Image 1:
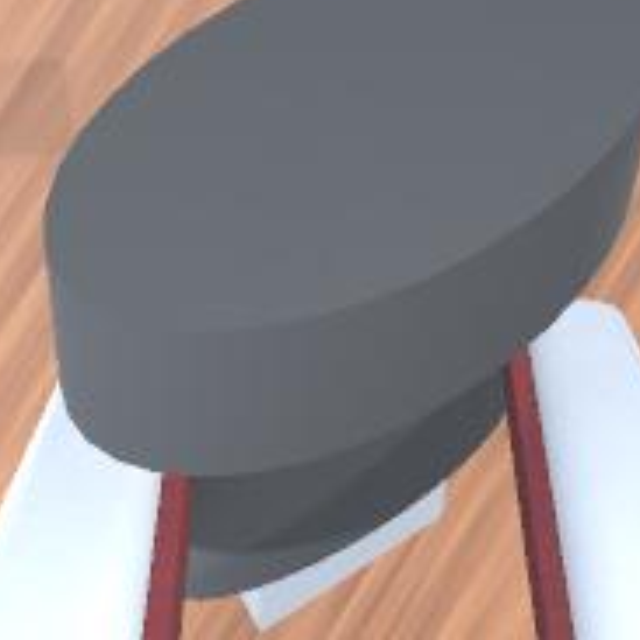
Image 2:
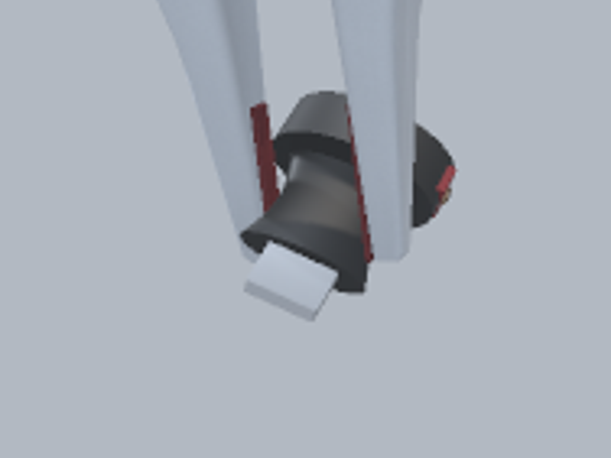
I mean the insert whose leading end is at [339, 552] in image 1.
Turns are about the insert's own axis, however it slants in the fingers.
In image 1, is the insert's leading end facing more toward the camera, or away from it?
Away

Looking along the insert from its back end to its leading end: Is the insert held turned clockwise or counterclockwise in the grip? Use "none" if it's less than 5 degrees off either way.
Counterclockwise

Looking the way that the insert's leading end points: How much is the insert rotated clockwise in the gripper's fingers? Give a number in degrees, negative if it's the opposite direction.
-31

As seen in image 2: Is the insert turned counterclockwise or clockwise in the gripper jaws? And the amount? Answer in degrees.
Clockwise, 31 degrees
